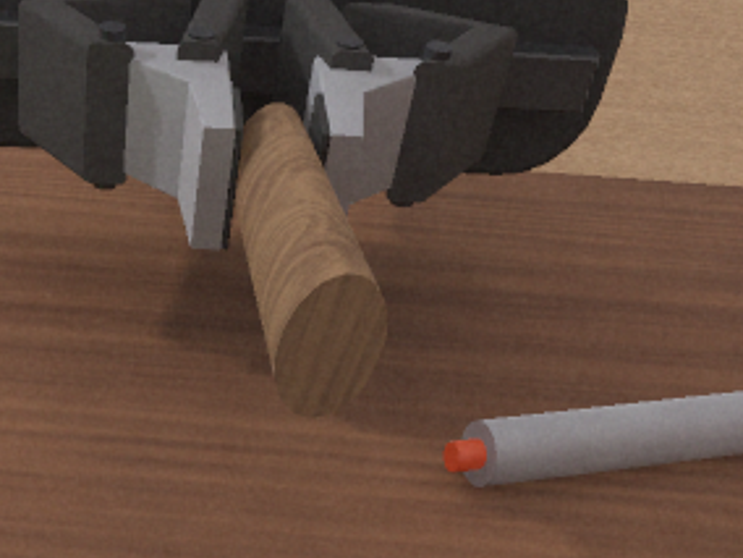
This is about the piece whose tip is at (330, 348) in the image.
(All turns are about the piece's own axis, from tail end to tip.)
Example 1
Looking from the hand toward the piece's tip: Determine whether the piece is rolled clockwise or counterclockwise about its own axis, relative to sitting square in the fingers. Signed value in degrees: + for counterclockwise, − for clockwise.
13

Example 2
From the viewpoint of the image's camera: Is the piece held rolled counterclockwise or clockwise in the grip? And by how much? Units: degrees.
Clockwise, 13°

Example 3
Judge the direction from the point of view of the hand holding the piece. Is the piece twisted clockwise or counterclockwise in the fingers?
Counterclockwise

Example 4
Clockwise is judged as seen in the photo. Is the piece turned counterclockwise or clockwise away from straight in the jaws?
Clockwise
